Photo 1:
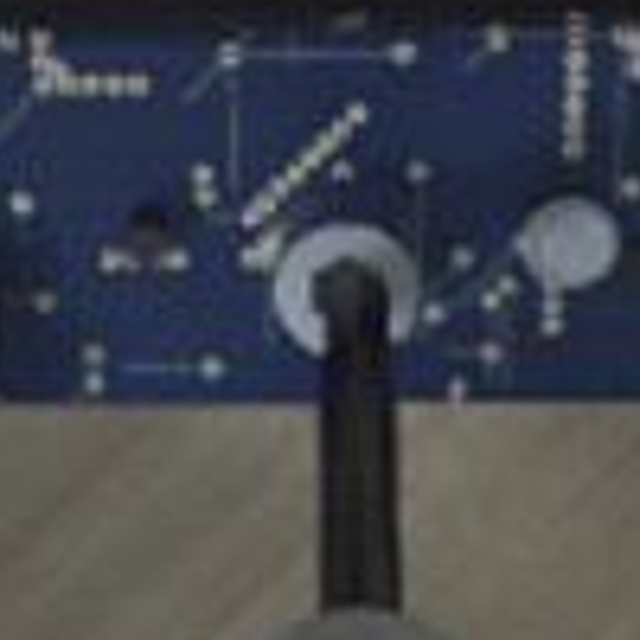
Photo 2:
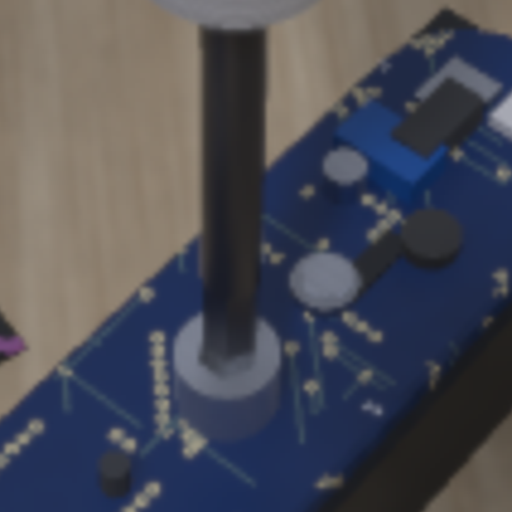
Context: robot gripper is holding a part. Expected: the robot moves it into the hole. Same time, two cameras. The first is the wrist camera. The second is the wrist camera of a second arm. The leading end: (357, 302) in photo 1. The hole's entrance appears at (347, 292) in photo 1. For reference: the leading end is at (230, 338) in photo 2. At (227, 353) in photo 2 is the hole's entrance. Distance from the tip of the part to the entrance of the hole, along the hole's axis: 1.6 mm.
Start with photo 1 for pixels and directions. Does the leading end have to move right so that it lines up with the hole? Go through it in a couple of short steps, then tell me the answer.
Leading end at (357, 302), hole at (347, 292)
Gap along the axis ≈ 1.6 mm
Pushed straight in, it lands at (357, 291)
Its miss has a component of 9.8 px right
Scale that way ≈ 13.96 px/mm
Offset = 9.8 / 13.96 = 0.7 mm
Answer: no

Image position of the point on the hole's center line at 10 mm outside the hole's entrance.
(347, 363)

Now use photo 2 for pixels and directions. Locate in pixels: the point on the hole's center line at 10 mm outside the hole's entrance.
(227, 292)

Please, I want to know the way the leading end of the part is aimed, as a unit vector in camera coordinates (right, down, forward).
[-0.03, 0.58, 0.81]

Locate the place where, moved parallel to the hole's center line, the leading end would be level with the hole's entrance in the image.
(230, 347)

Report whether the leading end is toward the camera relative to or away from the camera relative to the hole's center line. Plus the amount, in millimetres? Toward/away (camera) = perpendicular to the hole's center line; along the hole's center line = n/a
away, 0.6 mm
